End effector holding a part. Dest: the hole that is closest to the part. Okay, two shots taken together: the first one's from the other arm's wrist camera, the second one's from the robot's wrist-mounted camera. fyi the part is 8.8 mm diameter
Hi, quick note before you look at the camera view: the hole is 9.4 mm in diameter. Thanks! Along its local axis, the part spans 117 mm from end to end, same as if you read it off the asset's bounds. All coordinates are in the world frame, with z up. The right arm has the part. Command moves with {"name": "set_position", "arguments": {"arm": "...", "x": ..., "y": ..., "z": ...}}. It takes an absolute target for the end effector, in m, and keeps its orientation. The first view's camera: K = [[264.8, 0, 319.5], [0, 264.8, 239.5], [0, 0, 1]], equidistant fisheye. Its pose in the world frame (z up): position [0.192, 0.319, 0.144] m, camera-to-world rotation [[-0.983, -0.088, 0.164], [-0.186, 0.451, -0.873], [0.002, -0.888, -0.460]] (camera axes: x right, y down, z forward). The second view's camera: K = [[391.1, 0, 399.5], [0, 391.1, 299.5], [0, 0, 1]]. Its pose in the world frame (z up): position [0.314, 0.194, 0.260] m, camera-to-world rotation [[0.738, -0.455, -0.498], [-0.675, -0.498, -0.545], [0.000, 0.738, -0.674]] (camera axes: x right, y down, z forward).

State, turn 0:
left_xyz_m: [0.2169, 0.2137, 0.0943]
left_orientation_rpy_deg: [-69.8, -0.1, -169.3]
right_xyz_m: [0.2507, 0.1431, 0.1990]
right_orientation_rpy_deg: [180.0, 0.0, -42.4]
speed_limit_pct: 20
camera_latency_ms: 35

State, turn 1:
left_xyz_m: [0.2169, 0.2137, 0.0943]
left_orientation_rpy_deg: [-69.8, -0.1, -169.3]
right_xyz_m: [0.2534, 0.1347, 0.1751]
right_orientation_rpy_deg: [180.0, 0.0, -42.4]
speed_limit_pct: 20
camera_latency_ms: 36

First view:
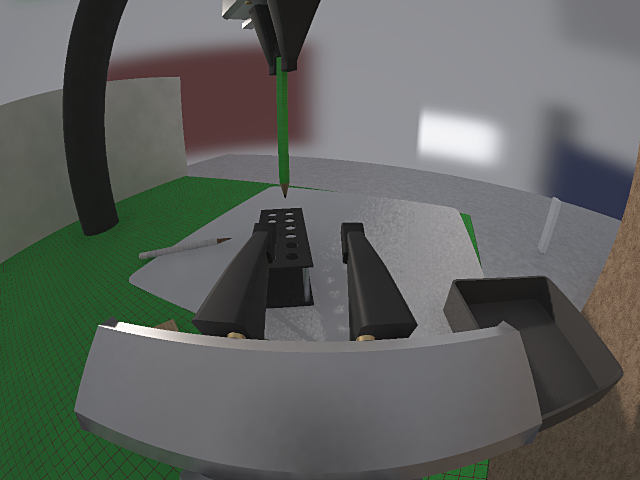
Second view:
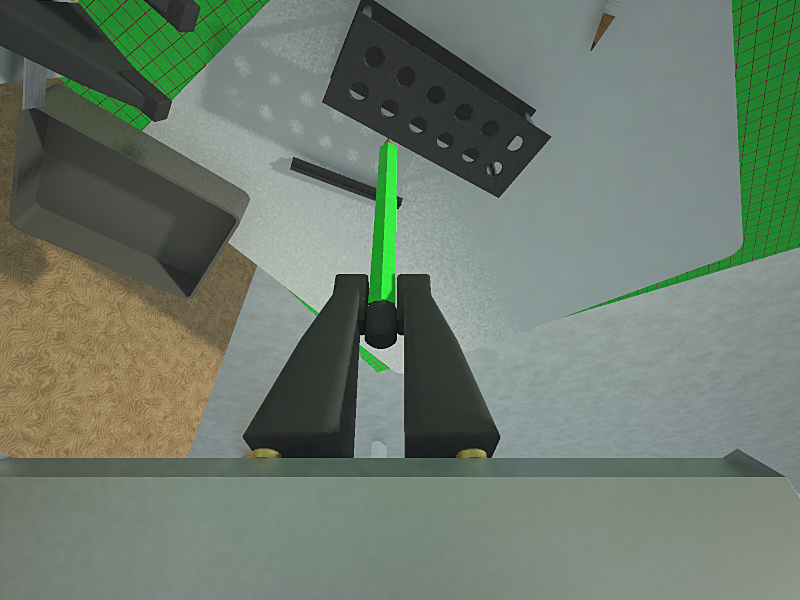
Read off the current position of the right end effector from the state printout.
[0.2534, 0.1347, 0.1751]
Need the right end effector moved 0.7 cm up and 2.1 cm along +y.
{"name": "set_position", "arguments": {"arm": "right", "x": 0.2534, "y": 0.1557, "z": 0.1821}}
